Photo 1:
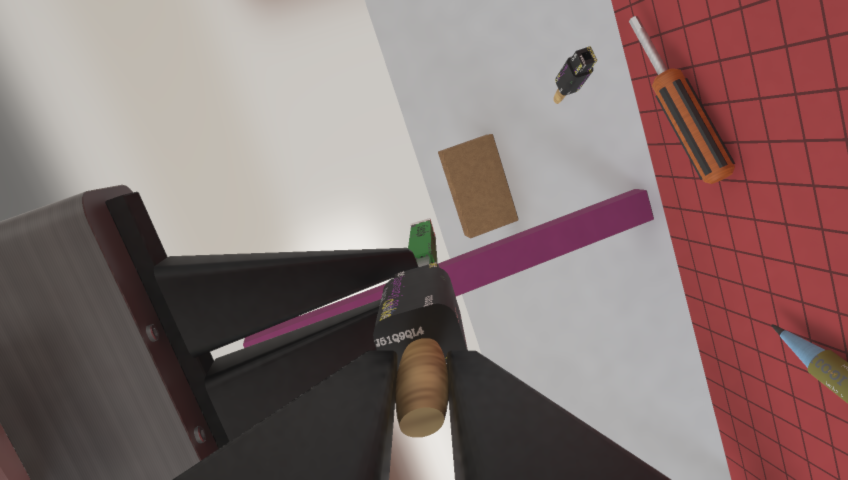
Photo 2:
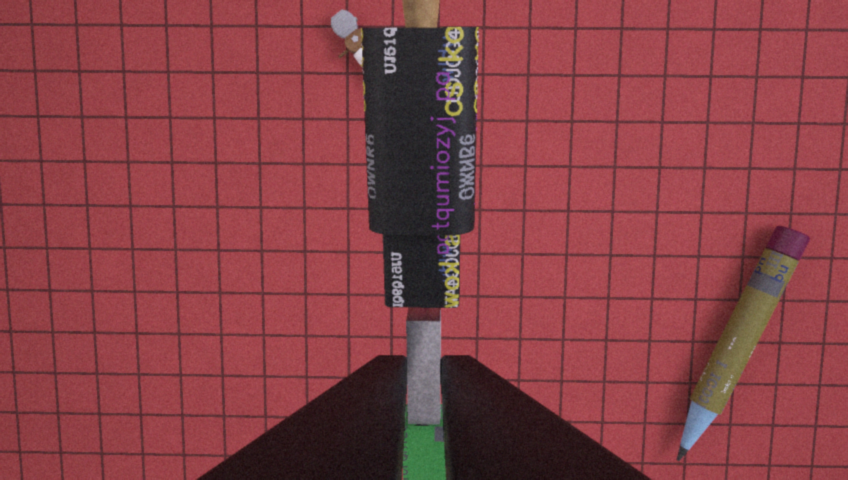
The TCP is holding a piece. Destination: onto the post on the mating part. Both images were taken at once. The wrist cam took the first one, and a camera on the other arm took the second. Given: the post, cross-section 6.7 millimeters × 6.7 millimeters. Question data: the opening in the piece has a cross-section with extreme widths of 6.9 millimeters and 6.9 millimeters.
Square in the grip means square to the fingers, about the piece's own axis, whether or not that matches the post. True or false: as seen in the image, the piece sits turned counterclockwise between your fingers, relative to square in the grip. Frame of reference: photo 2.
True
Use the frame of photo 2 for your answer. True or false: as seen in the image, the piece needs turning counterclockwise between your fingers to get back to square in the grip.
False
